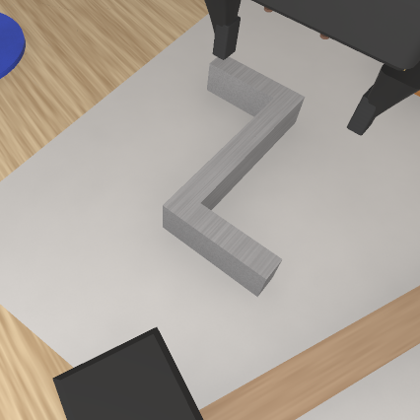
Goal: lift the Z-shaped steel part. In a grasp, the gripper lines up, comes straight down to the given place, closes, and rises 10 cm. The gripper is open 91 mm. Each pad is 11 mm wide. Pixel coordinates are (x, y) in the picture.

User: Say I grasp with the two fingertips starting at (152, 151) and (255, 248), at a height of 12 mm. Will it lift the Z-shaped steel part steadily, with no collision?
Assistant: No.
